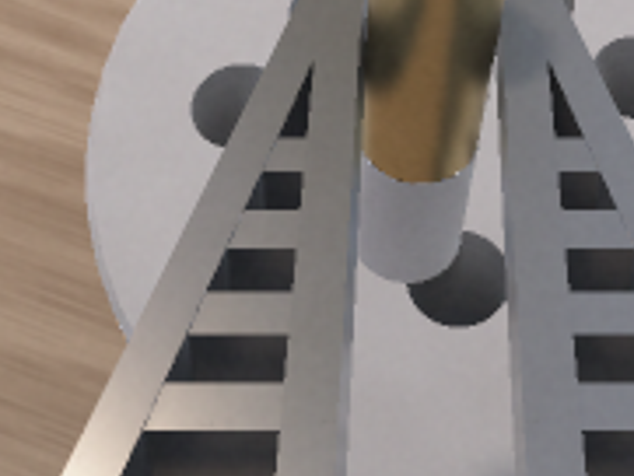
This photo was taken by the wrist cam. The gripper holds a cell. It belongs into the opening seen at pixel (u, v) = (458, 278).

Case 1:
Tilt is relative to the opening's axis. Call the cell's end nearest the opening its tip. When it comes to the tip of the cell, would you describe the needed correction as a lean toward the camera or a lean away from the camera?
Away

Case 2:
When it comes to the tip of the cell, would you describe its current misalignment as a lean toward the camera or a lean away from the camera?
Toward

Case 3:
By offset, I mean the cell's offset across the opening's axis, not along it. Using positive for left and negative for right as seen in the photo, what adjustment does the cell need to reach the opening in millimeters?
-5.4 mm

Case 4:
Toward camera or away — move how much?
5.2 mm away from the camera.

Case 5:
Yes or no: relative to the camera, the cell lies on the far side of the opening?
No

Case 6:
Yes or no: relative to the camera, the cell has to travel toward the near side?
No

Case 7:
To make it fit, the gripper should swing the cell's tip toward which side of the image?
Right
